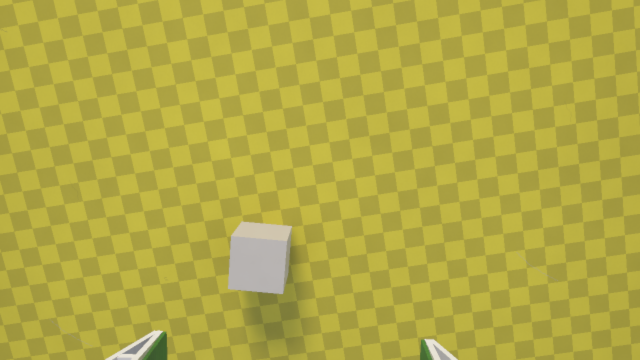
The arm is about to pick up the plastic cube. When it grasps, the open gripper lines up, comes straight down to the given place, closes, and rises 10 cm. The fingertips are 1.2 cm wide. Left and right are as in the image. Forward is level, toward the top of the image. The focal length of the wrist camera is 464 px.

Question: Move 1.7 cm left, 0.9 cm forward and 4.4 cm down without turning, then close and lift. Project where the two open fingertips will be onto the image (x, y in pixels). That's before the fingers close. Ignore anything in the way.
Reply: (161, 269) and (355, 275)

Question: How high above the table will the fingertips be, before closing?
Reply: 2.8 cm

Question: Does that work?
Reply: No

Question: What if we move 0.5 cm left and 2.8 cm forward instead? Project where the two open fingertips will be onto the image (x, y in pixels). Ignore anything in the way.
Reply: (144, 262) and (404, 269)

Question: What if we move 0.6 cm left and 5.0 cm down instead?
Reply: (195, 284) and (382, 290)

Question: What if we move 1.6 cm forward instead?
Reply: (164, 298) and (421, 306)

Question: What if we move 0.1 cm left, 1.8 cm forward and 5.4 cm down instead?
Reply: (208, 238) and (394, 243)
